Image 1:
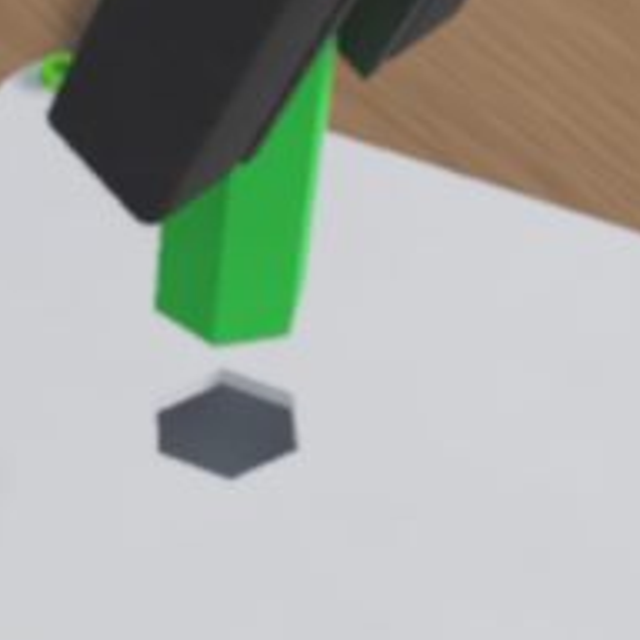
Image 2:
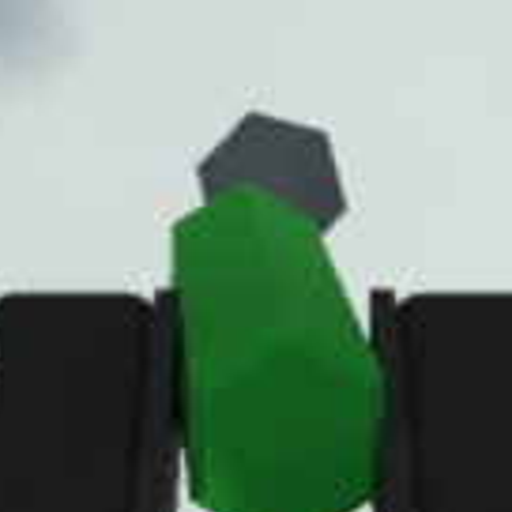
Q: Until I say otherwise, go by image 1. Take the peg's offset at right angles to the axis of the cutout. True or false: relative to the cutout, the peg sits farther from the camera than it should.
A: False

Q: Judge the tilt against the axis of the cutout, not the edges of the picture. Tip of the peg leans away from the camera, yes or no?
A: No

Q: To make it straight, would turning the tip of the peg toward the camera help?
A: No

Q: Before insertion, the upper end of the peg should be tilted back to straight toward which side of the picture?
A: Left

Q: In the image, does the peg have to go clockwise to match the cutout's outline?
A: No.
